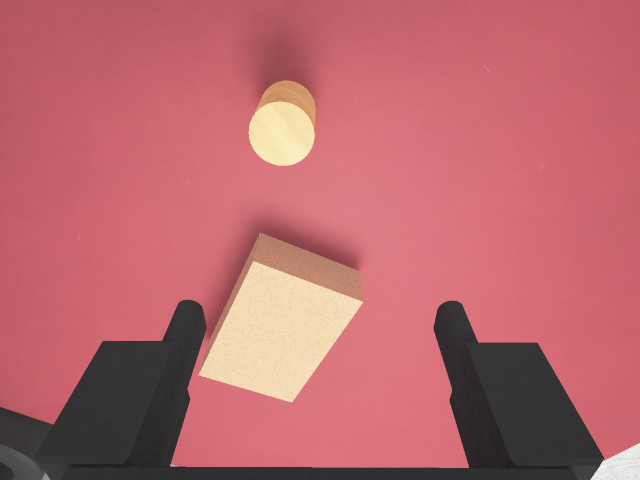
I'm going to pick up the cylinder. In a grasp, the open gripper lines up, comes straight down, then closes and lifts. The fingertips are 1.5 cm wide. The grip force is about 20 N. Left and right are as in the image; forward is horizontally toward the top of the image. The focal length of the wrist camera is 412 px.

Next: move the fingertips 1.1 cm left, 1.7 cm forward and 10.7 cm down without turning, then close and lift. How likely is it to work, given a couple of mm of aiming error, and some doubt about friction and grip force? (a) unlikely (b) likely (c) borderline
b

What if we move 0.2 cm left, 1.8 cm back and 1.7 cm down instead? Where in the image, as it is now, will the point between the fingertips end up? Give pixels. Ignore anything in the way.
(315, 319)

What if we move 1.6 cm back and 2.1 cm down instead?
(320, 307)

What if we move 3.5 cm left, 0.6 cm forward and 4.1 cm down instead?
(229, 227)
